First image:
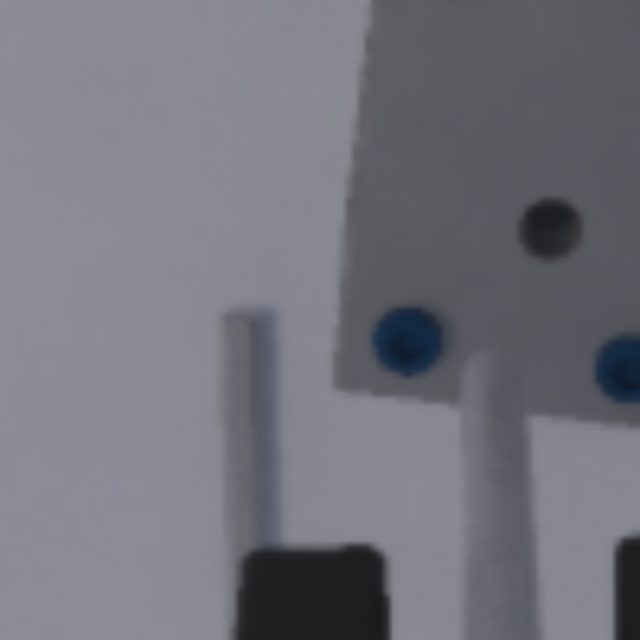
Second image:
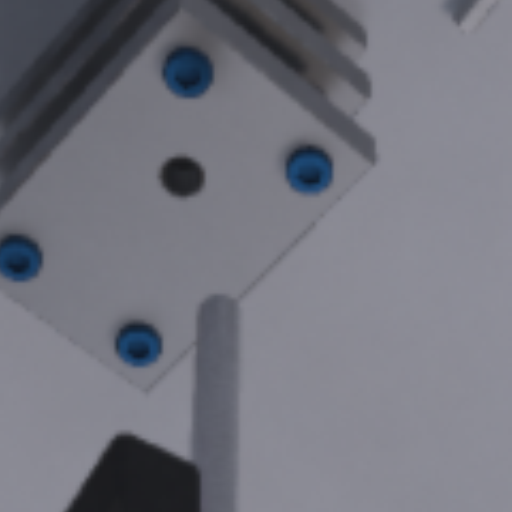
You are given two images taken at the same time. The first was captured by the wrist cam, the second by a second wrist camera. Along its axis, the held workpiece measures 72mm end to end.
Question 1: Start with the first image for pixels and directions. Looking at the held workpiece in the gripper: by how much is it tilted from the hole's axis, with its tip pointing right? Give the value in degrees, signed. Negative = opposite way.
0

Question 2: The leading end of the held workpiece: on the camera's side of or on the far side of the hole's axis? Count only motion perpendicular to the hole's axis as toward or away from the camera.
Far side
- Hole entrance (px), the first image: (551, 230)
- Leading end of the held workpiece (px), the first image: (493, 379)
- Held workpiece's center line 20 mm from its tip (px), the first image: (498, 498)
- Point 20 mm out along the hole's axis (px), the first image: (560, 326)
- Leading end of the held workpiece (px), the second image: (219, 313)
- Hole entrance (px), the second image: (182, 177)
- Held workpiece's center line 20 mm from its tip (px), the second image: (215, 420)
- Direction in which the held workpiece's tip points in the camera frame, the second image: [-0.05, -0.62, 0.78]
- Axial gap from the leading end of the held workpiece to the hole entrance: 27.1 mm
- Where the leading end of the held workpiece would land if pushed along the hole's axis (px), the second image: (224, 191)
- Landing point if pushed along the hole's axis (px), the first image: (488, 244)

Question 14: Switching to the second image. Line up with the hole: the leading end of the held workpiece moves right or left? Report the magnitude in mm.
4.9 mm left

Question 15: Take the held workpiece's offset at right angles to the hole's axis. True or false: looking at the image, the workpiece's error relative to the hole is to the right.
True
